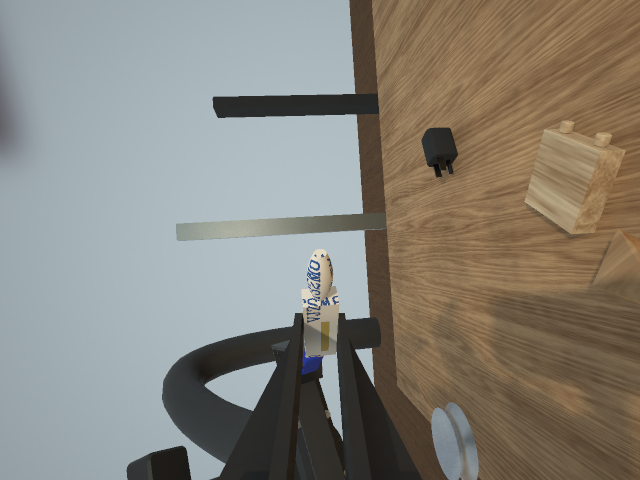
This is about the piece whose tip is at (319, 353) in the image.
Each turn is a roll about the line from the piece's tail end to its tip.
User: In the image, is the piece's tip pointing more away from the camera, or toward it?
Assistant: Away
